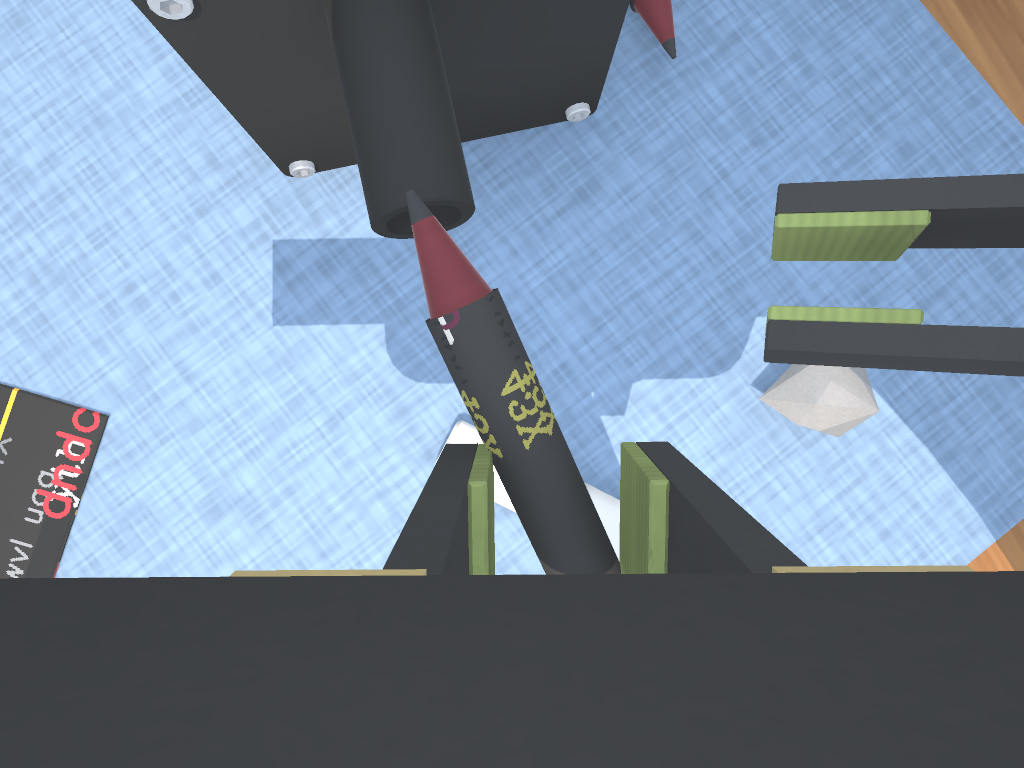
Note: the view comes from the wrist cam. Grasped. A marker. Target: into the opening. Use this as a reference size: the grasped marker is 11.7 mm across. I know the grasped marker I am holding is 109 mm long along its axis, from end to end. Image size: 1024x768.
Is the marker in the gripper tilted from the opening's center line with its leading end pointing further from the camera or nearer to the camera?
Nearer
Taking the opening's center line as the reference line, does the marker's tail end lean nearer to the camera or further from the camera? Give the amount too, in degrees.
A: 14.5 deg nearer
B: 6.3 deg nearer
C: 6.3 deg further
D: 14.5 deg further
D
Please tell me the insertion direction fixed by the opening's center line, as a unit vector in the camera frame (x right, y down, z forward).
[-0.22, -0.97, 0.05]
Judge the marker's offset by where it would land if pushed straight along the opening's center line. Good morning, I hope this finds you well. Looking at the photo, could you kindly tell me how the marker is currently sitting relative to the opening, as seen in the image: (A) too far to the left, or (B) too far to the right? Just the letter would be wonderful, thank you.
A
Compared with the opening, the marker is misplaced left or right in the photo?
Left
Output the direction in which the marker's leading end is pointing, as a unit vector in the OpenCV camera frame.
[-0.41, -0.89, -0.21]
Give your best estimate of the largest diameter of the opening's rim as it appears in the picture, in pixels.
78 px
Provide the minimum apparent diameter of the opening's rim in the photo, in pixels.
26 px
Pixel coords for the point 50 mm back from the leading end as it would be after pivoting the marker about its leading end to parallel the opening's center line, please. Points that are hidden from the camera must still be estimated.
(484, 541)
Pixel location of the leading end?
(409, 191)
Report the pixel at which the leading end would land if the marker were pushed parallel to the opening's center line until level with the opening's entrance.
(408, 188)
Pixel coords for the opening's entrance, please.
(424, 220)
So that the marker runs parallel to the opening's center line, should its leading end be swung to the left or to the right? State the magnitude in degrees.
Right, 13.0 deg
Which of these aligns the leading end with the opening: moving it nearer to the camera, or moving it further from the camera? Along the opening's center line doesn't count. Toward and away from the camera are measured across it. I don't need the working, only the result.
Further
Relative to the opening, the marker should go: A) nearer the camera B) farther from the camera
B
